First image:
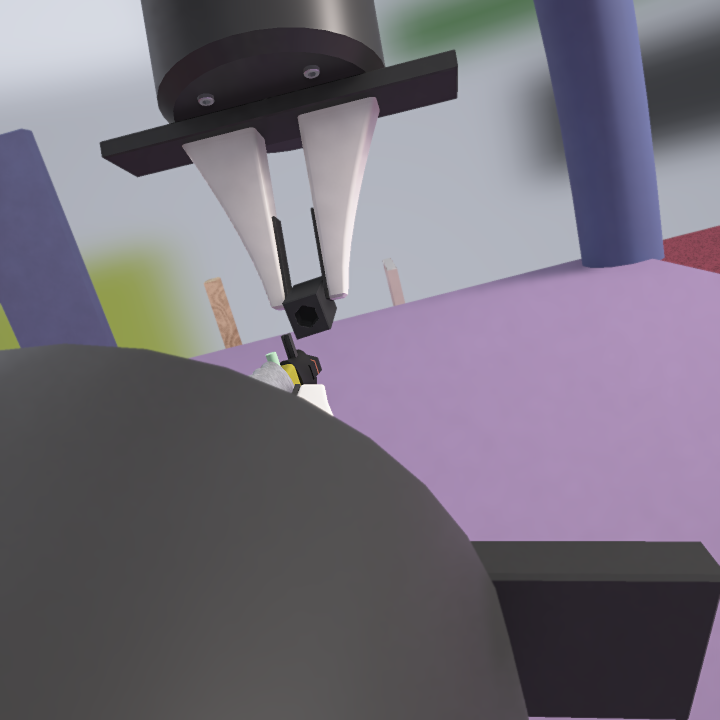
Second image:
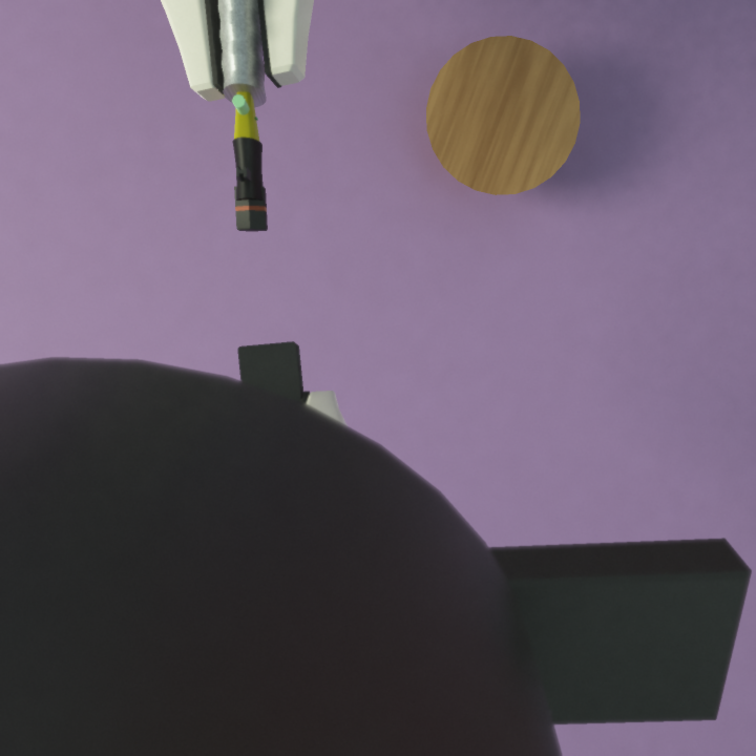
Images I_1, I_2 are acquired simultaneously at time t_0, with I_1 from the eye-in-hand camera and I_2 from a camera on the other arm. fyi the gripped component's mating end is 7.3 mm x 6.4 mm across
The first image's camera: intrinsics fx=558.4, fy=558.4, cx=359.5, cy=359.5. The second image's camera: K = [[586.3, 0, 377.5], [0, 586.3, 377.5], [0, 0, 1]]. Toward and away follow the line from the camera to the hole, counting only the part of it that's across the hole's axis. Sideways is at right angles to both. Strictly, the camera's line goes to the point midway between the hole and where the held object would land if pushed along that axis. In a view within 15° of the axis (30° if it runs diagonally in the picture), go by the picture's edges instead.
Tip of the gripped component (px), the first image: [309, 366]
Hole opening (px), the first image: [306, 316]
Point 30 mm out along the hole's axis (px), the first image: [291, 350]
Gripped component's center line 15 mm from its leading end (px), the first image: [295, 381]
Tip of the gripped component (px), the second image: [252, 230]
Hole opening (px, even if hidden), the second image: [269, 345]
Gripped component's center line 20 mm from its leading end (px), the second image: [247, 136]
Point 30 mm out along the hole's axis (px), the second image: [255, 204]
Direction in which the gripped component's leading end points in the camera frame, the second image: [0.02, 0.99, 0.17]
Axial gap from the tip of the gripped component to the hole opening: 26.4 mm
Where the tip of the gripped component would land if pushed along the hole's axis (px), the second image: [264, 347]
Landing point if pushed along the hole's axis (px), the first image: [320, 334]
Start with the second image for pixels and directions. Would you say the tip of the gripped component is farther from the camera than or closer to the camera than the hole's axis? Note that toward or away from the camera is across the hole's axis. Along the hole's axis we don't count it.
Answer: Farther
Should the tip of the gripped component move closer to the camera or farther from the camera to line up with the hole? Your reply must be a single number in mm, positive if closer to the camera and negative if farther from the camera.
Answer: +7.2
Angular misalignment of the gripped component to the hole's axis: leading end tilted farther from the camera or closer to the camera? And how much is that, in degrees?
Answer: 9° farther
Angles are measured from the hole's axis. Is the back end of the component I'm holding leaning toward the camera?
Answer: Yes.
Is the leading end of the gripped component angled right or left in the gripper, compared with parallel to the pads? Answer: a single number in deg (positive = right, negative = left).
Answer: -6
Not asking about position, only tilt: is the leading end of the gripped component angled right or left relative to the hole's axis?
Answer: Left
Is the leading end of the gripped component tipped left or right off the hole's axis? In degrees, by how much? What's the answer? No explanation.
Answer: 3° left
